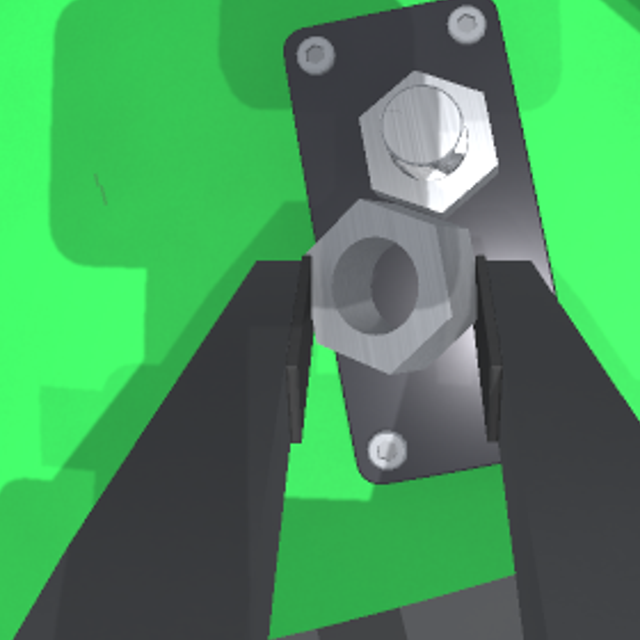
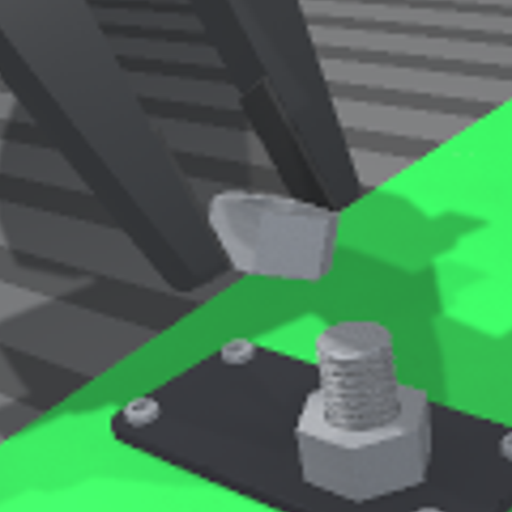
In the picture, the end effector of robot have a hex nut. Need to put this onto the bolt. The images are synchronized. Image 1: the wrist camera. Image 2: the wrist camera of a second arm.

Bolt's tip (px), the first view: (421, 124)
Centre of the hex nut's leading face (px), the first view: (411, 285)
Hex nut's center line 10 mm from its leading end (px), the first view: (375, 286)
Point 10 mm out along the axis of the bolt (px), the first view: (415, 110)
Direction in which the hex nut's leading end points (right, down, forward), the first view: [0.43, 0.13, 0.89]
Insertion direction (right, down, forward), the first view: [0.06, 0.19, 0.98]
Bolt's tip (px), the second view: (353, 337)
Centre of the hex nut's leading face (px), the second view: (267, 265)
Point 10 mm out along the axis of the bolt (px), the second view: (345, 279)
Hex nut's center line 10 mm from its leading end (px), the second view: (277, 206)
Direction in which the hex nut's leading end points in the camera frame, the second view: [-0.18, 0.97, 0.13]
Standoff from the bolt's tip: 5.3 mm
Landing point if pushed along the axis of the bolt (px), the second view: (272, 294)
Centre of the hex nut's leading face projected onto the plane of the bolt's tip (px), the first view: (414, 287)
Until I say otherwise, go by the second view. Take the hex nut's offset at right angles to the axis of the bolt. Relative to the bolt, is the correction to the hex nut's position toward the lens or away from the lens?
Toward the lens
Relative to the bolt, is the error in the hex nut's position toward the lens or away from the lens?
Away from the lens
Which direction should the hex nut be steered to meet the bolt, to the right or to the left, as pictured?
It should be steered to the right.
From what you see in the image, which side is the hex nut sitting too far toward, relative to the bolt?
The left
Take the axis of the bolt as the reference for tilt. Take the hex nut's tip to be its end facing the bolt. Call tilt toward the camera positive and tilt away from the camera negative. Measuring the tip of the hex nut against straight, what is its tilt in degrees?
+14.6°
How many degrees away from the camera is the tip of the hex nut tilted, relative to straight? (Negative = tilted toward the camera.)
-14.6°
